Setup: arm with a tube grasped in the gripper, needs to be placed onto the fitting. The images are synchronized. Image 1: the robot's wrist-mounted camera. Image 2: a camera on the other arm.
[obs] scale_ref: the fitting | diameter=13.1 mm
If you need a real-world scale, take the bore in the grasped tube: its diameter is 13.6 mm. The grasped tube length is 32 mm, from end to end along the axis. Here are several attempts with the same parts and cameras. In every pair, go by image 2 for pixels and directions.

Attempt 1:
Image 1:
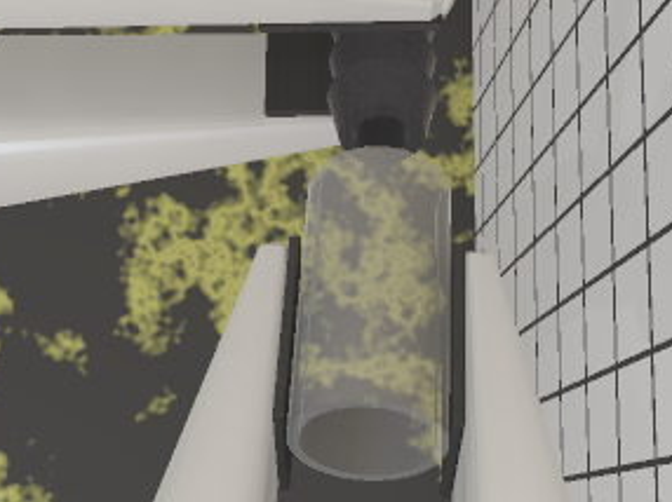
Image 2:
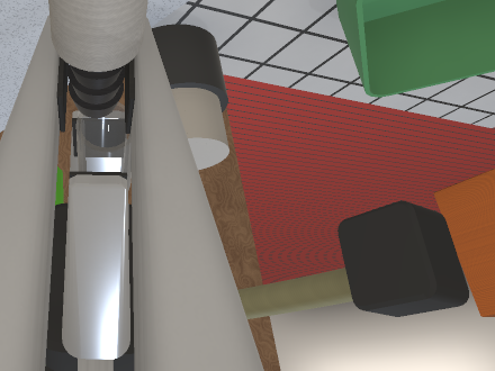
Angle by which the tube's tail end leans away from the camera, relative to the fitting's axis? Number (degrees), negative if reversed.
-1.6

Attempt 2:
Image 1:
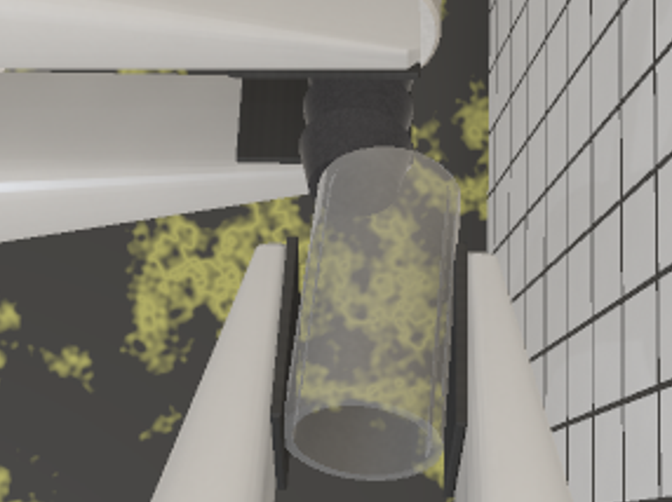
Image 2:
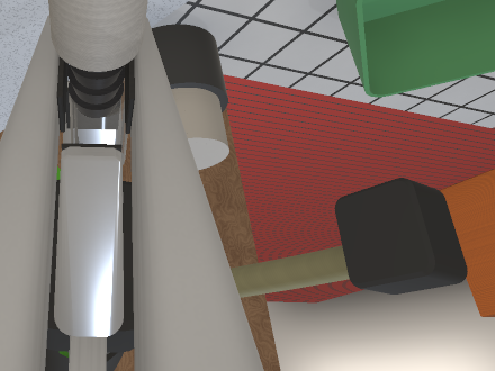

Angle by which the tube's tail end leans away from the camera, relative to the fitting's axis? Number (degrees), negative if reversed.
-3.1

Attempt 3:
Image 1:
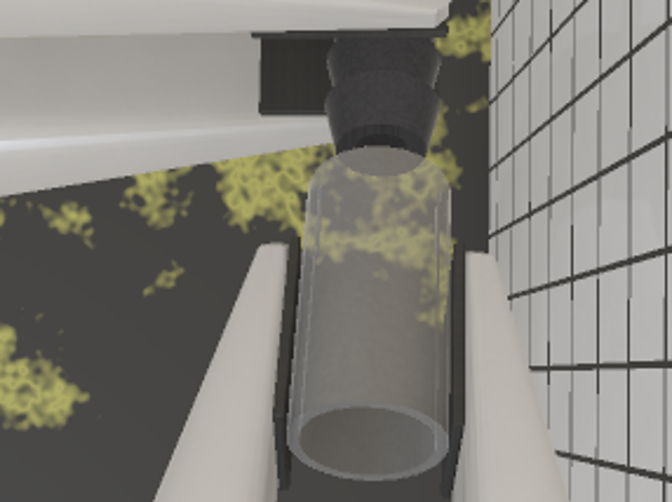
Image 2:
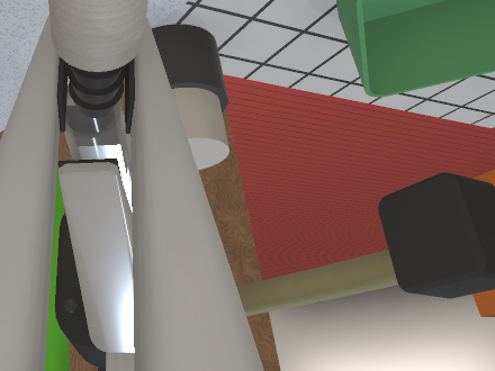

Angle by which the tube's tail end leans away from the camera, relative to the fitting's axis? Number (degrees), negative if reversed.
-1.1

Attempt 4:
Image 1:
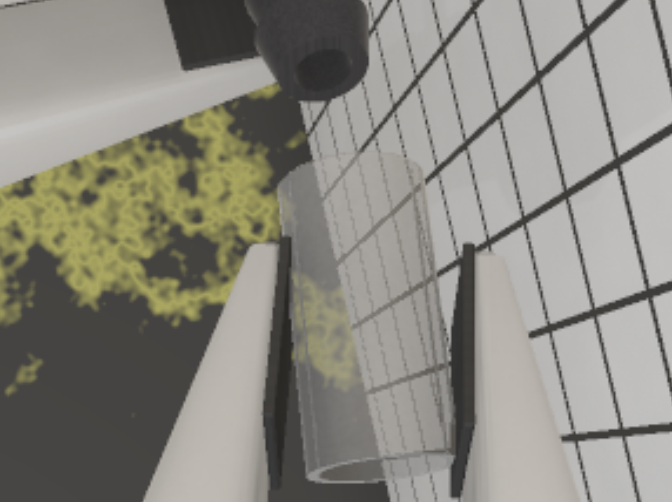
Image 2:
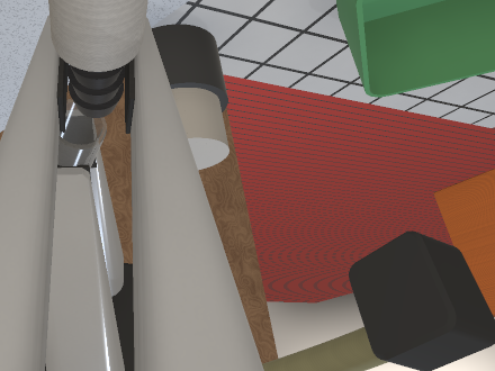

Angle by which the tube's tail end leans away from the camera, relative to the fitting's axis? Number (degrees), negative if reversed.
-5.9

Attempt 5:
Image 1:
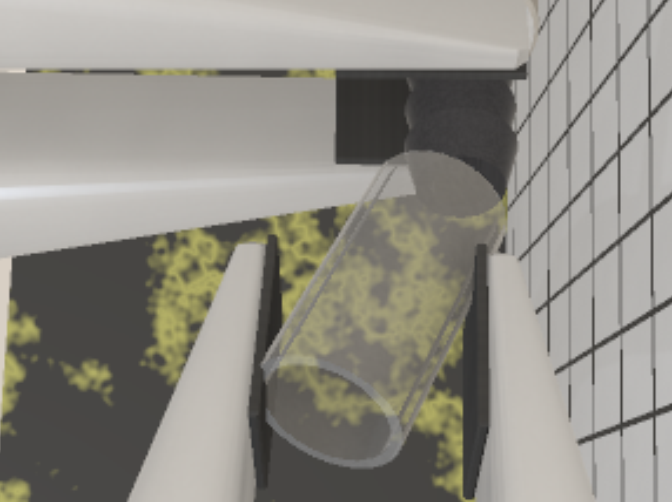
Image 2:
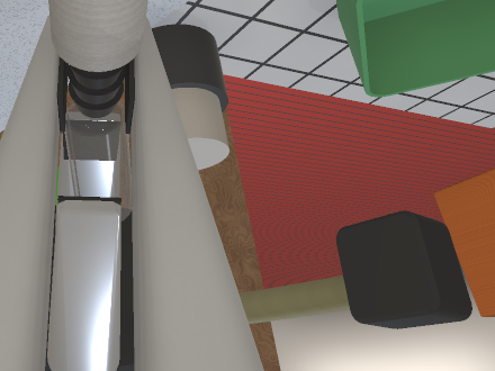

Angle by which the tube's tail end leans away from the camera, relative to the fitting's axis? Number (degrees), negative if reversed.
-20.1

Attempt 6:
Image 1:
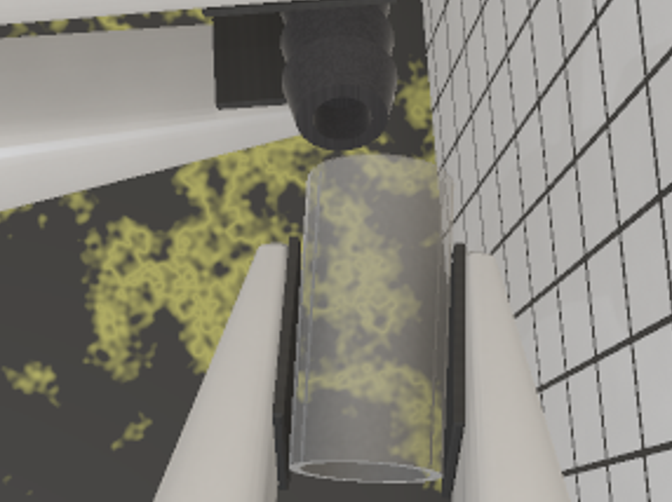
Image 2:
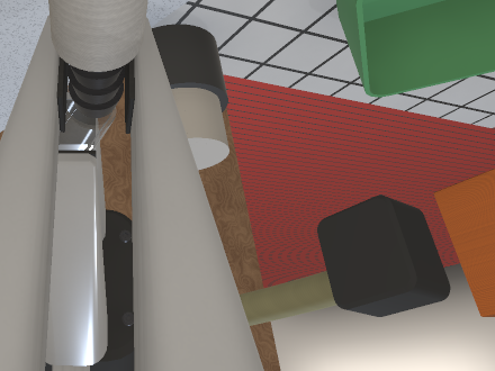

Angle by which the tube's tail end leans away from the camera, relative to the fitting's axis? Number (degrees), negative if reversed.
-6.1
